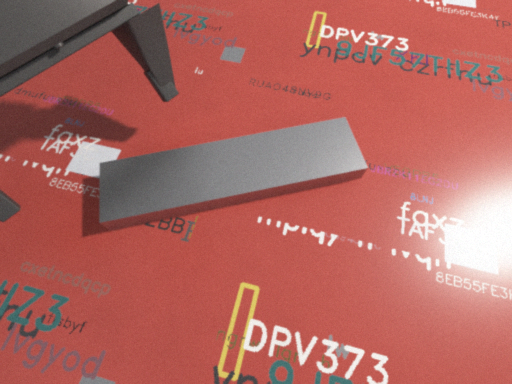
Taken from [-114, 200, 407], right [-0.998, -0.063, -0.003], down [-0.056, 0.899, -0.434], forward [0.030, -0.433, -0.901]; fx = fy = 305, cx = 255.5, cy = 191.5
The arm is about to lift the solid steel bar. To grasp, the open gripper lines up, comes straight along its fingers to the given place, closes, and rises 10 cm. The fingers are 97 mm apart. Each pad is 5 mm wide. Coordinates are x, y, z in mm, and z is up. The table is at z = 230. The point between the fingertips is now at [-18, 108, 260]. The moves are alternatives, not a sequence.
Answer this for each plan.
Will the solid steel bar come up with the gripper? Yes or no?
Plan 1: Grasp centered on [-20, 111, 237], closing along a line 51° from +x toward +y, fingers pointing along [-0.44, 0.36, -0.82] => No
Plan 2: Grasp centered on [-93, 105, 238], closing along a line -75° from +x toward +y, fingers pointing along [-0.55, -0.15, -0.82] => Yes
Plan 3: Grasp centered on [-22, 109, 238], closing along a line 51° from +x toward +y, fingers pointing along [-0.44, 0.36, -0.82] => No
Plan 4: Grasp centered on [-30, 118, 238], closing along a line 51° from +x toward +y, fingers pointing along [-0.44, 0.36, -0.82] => No
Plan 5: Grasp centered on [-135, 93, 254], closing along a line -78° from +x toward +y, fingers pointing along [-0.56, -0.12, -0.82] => No
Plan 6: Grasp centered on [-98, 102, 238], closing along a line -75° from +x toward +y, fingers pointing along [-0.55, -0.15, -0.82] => Yes
